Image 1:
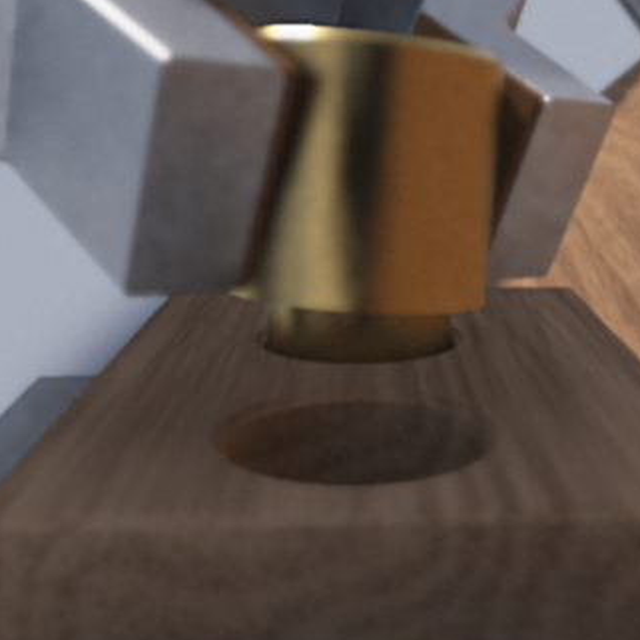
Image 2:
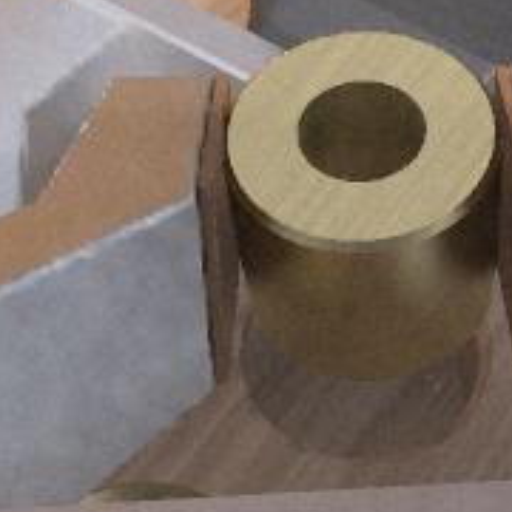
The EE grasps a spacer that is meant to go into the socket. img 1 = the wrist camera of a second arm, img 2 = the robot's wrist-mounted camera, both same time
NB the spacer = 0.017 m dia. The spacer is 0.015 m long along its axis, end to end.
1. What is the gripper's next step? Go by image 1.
Tilt the spacer's tail end 4° to the left and 5° nearer to the camera, pivoting on its leading end. Then push it straight in.
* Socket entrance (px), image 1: [357, 430]
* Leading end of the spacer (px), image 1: [353, 292]
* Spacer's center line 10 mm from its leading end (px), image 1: [363, 134]
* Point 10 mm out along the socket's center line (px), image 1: [355, 284]
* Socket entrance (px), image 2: [361, 343]
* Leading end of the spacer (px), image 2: [372, 269]
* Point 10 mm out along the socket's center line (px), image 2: [370, 263]
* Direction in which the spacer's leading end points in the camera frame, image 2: [-0.01, 0.66, 0.75]
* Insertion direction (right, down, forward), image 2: [-0.11, 0.69, 0.72]
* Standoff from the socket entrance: 9.5 mm
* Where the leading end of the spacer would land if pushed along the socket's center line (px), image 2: [363, 344]
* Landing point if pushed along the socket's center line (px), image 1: [354, 430]
